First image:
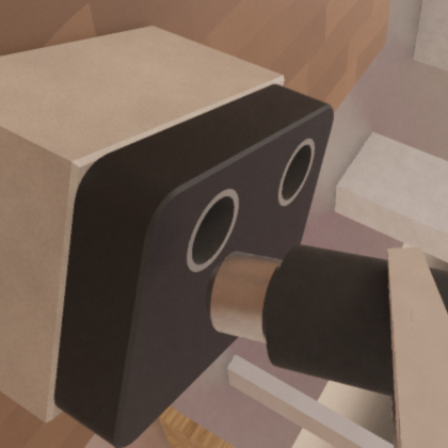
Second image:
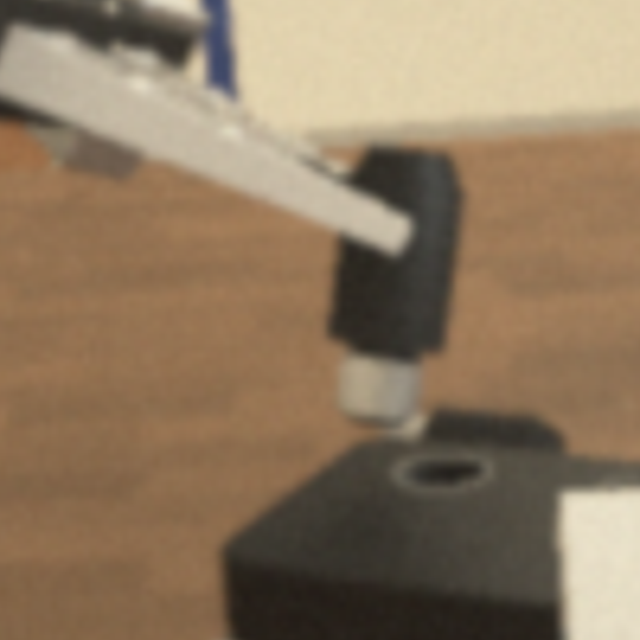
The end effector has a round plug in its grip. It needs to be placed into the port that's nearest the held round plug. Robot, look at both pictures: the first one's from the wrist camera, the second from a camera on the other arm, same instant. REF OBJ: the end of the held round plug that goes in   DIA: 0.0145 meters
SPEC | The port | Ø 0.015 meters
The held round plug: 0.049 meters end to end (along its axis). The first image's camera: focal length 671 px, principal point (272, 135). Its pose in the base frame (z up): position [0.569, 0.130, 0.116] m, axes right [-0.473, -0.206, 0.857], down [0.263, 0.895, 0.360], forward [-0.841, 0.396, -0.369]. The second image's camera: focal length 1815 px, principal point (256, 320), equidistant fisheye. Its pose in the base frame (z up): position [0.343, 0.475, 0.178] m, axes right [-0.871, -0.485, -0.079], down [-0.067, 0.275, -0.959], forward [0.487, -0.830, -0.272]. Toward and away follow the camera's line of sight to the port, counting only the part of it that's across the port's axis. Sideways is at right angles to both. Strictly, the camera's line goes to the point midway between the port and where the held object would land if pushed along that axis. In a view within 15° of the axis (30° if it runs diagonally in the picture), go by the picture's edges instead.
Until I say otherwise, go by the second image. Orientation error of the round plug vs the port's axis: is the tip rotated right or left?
left

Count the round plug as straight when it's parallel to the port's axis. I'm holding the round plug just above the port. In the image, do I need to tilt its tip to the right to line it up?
Yes

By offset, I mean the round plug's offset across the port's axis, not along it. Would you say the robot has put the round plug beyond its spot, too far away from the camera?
Yes

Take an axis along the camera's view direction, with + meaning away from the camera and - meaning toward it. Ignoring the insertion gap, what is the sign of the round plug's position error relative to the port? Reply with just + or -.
+

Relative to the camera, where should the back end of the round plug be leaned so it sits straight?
Toward the camera

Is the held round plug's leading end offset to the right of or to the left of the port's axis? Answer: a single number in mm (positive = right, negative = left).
-11

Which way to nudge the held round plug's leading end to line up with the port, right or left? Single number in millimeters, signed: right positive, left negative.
11
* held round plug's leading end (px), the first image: (218, 289)
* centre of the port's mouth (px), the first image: (213, 230)
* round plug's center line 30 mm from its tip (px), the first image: (379, 323)
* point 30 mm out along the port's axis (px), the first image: (348, 297)
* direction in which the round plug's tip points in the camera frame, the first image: [-0.92, -0.11, 0.38]
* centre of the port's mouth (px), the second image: (443, 472)
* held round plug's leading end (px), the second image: (375, 422)
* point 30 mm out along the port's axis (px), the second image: (434, 308)
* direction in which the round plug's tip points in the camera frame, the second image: [-0.12, 0.99, 0.11]
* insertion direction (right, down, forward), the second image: [0.08, 0.96, 0.27]
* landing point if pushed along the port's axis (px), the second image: (378, 471)
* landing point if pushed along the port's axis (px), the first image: (178, 267)
